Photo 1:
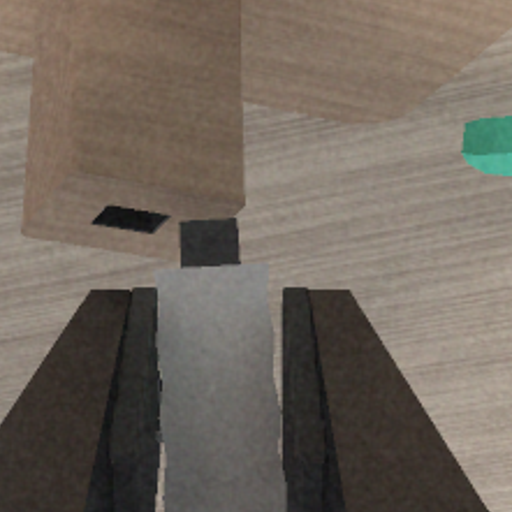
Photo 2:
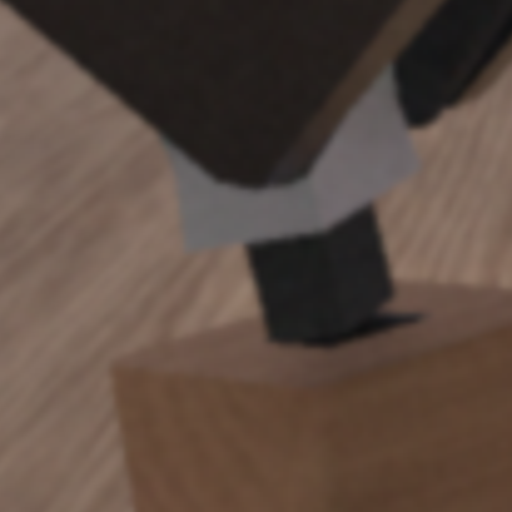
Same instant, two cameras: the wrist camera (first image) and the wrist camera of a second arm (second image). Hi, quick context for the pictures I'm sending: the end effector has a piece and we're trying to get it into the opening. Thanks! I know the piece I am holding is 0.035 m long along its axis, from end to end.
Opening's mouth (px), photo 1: (130, 219)
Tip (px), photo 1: (208, 225)
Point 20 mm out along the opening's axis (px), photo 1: (125, 423)
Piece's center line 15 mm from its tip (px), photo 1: (218, 384)
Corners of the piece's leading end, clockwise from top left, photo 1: (178, 220), (237, 217), (237, 230), (180, 234)
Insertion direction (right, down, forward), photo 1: [0.00, -0.86, 0.52]
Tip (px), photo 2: (333, 320)
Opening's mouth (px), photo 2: (349, 329)
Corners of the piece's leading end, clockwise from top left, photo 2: (269, 344), (321, 308), (396, 297), (346, 333)
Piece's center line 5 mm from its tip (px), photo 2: (306, 210)
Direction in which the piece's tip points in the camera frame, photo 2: [0.23, 0.90, 0.36]
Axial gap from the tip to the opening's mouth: 2.1 mm
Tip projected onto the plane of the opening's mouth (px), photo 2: (340, 367)
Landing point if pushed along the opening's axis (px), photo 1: (208, 205)
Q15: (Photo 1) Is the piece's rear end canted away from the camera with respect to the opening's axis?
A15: Yes
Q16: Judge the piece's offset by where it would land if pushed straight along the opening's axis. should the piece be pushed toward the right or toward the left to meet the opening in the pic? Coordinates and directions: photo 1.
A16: toward the left
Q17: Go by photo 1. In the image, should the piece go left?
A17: Yes
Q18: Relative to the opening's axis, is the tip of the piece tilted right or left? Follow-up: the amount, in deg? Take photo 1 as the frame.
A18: 3° left
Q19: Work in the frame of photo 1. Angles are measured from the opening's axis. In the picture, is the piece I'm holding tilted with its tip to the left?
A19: Yes
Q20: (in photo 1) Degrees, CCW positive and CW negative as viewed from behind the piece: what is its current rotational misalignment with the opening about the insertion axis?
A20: 25°
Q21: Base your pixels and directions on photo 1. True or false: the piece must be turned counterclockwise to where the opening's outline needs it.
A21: False
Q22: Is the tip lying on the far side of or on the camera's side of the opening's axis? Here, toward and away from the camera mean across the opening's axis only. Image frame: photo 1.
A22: Camera's side
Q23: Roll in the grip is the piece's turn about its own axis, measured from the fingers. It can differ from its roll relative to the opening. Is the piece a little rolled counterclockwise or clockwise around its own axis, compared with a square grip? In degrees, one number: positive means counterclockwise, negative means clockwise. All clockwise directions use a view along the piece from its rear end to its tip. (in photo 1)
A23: 0
